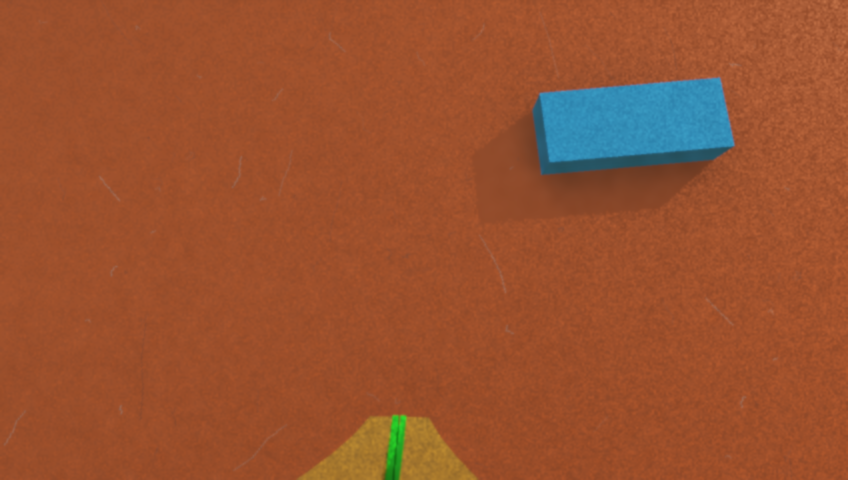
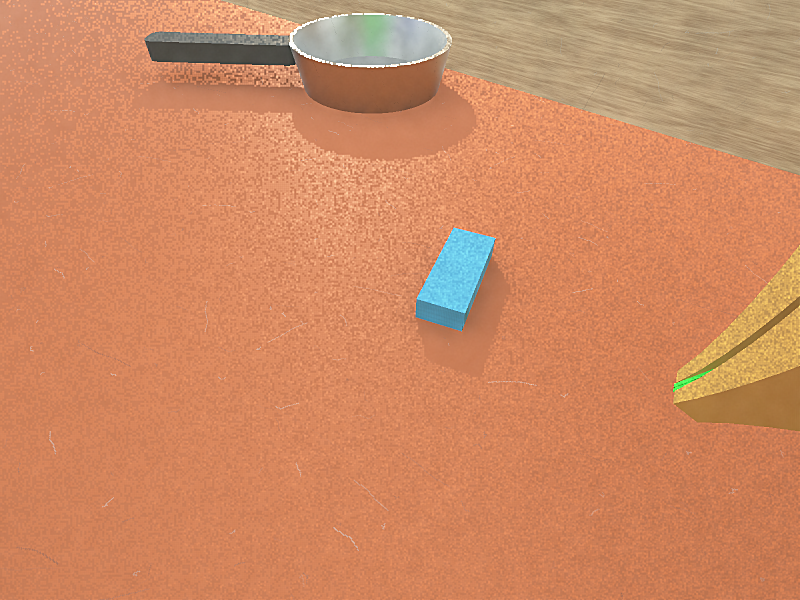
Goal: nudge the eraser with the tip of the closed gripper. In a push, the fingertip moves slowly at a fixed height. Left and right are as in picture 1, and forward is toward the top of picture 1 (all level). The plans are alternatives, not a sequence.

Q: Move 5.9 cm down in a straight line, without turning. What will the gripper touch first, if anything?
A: The table

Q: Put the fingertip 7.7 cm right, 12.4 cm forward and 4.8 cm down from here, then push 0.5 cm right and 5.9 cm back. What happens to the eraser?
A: It slides, and turns clockwise by about 55° (seen from above).

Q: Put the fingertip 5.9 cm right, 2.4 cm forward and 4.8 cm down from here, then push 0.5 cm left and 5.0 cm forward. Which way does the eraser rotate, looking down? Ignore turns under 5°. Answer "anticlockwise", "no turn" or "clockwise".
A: clockwise

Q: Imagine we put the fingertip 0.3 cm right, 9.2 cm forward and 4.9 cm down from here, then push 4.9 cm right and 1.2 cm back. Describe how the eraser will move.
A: It slides along with almost no turn.

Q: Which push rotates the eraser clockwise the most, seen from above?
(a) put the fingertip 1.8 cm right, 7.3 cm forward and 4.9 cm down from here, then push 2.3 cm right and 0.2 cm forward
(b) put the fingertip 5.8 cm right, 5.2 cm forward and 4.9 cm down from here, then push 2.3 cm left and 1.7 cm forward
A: (b)

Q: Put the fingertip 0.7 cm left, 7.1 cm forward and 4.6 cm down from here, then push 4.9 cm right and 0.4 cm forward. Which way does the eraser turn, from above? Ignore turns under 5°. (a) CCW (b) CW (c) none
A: c

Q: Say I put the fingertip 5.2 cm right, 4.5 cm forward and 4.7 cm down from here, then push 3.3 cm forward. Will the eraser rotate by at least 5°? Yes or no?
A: Yes

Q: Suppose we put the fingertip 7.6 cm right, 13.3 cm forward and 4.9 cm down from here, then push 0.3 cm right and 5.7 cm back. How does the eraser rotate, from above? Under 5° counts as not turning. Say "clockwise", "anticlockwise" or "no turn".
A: clockwise

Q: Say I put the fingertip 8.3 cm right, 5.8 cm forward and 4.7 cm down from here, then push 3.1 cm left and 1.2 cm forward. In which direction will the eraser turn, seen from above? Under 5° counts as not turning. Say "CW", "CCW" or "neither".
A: CW
